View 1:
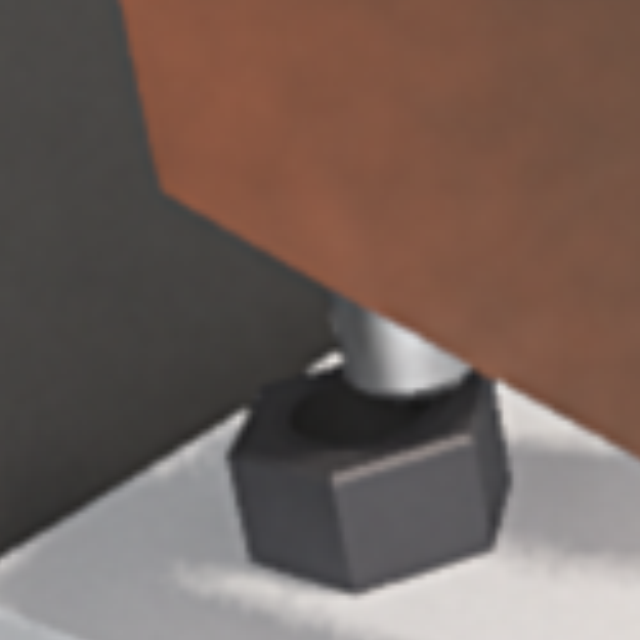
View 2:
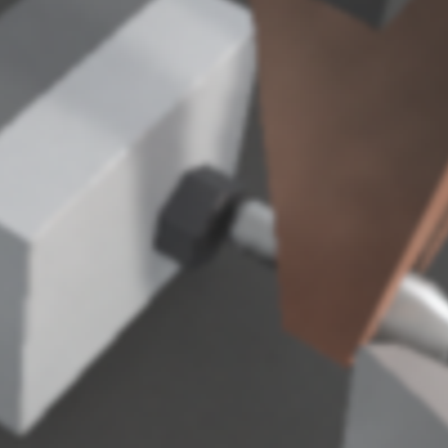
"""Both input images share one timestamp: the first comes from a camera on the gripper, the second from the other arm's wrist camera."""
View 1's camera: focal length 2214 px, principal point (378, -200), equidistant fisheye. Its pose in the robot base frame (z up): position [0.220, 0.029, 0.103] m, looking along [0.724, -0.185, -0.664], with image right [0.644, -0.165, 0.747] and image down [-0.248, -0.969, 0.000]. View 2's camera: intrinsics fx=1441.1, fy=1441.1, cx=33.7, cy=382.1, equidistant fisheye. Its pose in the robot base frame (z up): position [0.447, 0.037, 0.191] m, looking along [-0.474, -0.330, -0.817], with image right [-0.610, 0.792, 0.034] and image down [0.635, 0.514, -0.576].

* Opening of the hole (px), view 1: (360, 408)
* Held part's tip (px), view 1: (416, 376)
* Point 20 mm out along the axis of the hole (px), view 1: (301, 94)
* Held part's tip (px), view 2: (237, 219)
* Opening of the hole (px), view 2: (219, 229)
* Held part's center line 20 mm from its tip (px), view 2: (345, 279)
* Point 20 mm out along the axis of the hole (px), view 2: (323, 290)
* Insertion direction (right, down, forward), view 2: [-0.79, -0.51, 0.33]
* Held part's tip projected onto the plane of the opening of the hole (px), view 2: (222, 211)
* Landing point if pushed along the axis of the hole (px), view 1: (424, 420)
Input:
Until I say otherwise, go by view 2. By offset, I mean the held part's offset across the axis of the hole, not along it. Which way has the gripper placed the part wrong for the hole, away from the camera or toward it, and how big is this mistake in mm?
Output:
Toward the camera, 4 mm.
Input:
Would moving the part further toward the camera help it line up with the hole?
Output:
No
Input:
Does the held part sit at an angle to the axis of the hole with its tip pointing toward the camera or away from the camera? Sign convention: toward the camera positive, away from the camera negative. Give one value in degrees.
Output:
1
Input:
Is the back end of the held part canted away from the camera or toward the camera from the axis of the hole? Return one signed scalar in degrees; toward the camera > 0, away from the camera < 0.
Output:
-1
